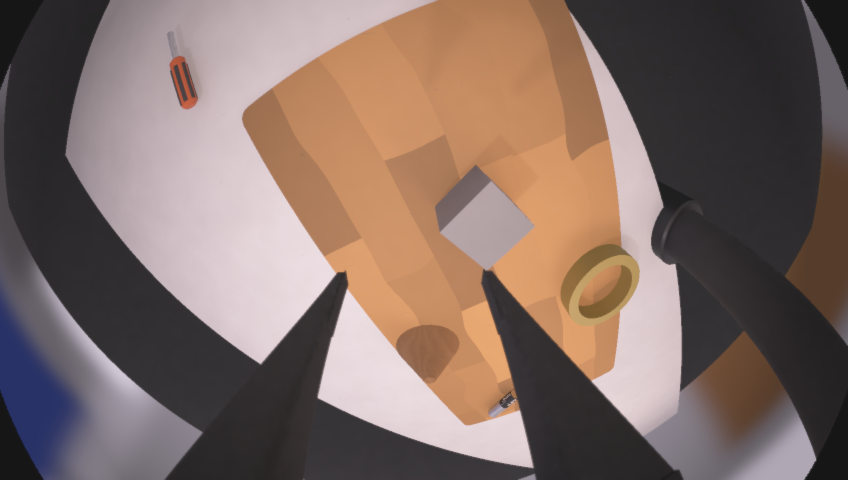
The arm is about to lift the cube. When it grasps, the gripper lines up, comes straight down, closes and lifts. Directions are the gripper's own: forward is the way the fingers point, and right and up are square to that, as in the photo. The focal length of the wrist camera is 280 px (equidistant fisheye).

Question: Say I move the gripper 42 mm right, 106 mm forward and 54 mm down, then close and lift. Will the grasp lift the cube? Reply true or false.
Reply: false

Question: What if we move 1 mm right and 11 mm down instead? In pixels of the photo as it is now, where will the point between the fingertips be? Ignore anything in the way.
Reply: (417, 298)

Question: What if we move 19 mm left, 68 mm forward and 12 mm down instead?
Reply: (383, 230)
